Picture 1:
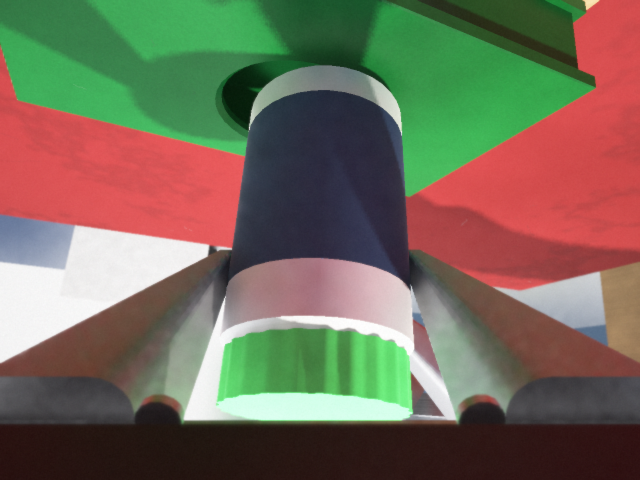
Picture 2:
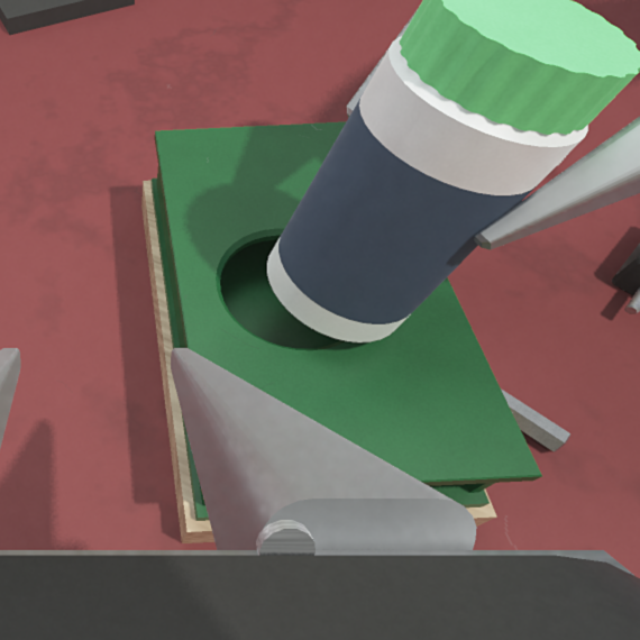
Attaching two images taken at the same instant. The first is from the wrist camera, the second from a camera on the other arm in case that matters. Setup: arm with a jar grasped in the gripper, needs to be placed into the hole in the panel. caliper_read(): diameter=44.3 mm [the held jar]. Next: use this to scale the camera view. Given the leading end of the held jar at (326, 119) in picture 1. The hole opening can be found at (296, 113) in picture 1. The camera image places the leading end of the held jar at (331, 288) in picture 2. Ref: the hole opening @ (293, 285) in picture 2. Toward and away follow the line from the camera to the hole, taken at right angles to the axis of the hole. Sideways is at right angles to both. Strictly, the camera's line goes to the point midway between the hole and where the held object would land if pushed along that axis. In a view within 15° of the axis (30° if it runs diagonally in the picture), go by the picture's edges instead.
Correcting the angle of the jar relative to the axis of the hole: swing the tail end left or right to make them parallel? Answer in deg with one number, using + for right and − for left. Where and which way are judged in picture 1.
-1

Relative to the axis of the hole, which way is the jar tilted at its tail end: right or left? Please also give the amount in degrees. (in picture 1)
Right, 1°

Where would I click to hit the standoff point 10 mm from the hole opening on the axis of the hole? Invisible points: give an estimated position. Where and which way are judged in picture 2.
(301, 265)

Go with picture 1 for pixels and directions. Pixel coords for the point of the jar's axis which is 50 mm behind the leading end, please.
(319, 271)

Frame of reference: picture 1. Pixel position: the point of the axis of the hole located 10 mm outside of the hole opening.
(294, 141)

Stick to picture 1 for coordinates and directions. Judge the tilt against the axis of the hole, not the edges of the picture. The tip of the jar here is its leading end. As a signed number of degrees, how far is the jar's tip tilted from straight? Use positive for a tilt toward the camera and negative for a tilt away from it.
-11°

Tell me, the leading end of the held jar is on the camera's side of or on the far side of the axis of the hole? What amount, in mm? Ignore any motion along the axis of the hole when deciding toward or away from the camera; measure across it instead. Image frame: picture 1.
Camera's side, 6.7 mm

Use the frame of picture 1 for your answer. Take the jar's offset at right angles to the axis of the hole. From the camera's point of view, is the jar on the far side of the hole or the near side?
The near side

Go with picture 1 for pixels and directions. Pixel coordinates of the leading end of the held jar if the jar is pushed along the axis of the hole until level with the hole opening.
(327, 104)

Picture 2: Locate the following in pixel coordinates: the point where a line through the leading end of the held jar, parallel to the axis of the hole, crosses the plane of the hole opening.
(326, 298)

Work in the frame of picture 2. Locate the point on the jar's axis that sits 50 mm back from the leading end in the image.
(430, 158)

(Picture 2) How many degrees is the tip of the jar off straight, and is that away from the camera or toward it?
8°, toward the camera
